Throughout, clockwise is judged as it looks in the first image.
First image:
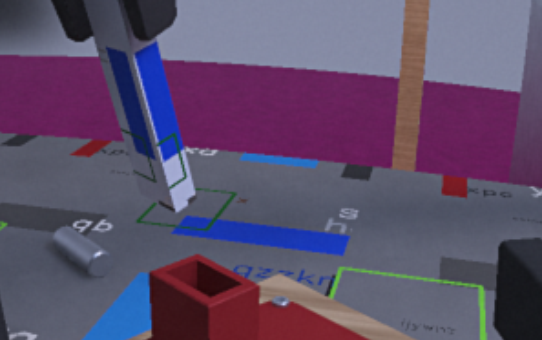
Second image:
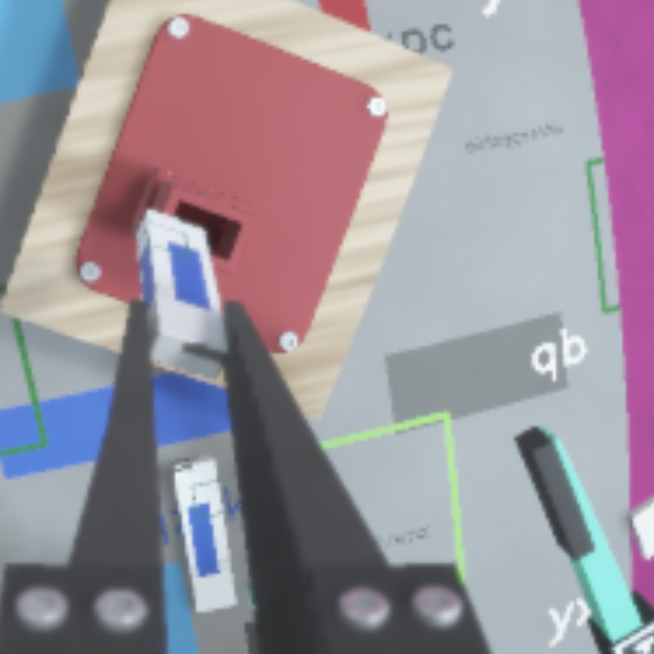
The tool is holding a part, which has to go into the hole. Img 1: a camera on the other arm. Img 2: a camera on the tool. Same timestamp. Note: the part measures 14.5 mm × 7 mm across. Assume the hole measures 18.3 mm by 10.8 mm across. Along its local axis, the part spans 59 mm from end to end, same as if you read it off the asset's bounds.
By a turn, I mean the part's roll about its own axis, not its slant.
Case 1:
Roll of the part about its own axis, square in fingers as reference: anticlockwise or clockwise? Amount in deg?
19° clockwise
